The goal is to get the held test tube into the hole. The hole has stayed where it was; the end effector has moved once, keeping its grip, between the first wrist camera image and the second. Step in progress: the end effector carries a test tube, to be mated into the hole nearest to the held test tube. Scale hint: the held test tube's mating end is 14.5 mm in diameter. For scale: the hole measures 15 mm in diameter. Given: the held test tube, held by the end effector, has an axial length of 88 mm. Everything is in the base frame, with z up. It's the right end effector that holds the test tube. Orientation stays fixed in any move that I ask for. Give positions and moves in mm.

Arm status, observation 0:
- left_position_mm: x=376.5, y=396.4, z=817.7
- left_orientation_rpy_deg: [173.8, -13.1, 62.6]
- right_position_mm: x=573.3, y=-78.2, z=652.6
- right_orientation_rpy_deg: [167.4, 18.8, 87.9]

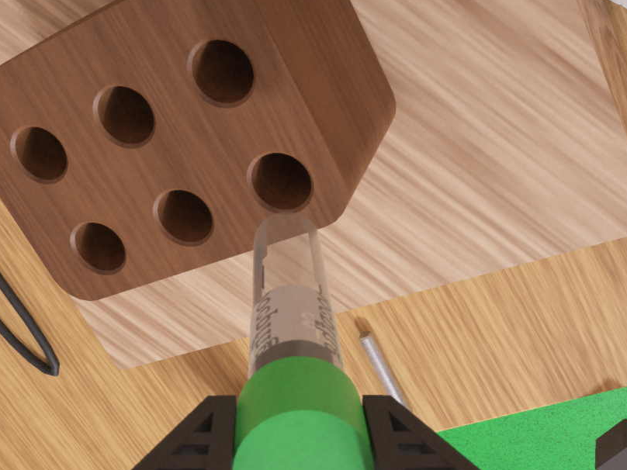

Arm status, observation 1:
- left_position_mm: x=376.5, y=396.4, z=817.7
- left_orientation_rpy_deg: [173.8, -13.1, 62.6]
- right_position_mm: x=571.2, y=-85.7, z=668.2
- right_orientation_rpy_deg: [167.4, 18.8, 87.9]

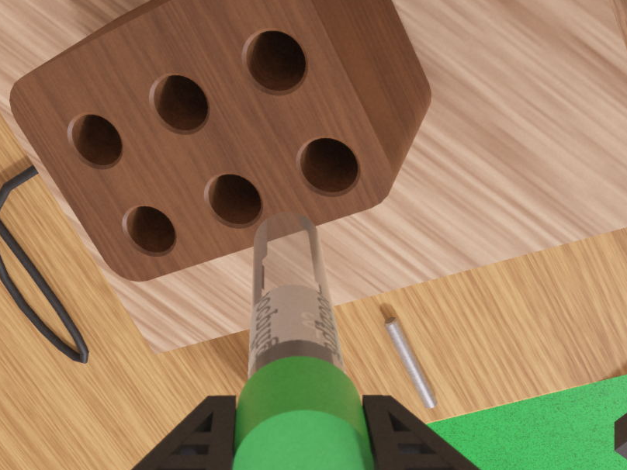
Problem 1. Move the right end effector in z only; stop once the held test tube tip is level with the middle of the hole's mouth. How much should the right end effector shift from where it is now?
x=0.0, y=0.0, z=-36.4
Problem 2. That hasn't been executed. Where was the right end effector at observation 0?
x=573.3, y=-78.2, z=652.6
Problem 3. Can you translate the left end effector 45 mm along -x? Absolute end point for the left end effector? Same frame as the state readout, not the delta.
x=331.5, y=396.4, z=817.7
